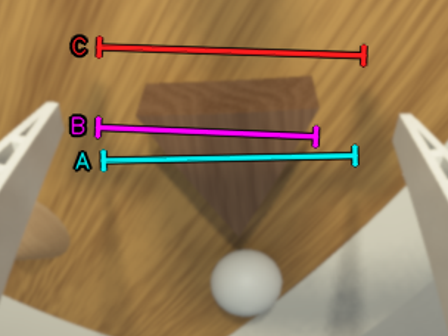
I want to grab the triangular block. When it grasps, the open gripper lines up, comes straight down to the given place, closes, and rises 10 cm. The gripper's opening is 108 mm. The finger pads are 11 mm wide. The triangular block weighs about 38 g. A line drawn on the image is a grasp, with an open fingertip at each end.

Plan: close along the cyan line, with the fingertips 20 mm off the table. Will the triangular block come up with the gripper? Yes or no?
Yes
